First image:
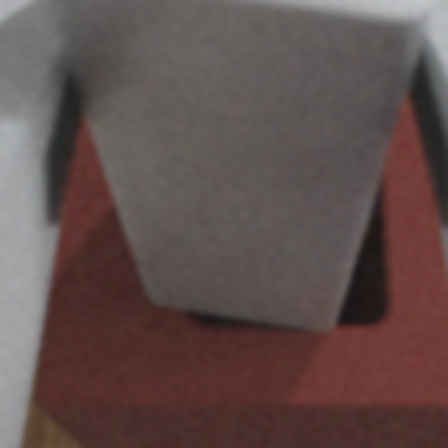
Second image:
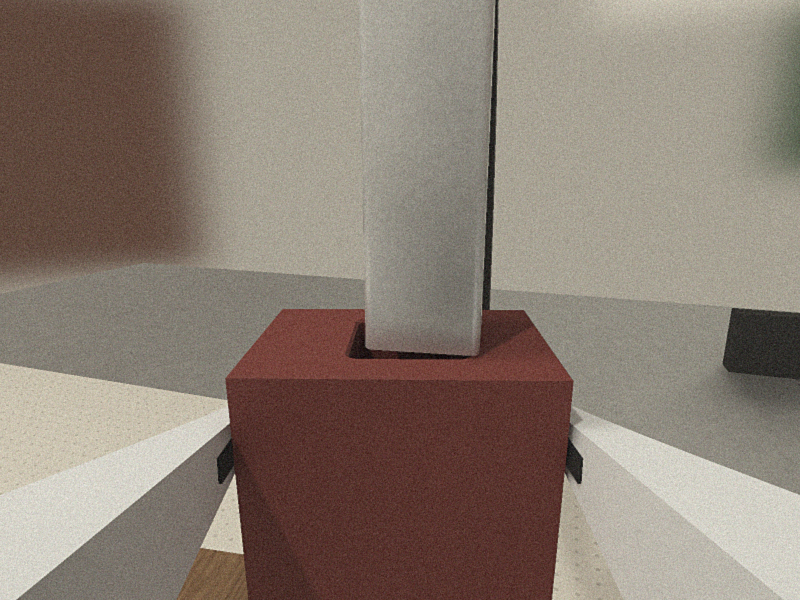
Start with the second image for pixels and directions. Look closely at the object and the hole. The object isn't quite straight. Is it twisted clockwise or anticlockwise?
clockwise

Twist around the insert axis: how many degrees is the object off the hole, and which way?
8°, clockwise

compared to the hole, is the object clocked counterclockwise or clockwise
clockwise

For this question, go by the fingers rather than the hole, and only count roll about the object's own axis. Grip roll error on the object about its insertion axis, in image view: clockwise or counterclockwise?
clockwise

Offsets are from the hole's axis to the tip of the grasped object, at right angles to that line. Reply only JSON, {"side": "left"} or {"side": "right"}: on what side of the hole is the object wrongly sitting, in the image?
{"side": "right"}

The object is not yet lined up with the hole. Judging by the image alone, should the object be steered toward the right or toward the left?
Toward the left
